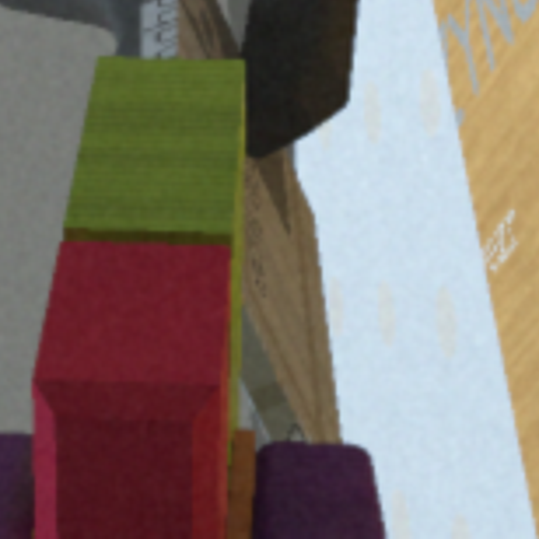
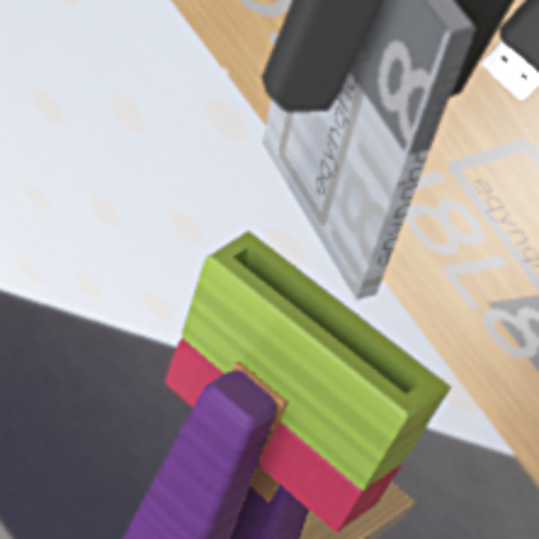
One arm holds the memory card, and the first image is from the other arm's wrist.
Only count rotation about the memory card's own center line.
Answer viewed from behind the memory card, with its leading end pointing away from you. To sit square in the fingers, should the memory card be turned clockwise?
yes

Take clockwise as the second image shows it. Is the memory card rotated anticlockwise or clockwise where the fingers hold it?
anticlockwise

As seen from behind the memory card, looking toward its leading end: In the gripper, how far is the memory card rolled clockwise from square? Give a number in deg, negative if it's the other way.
-11
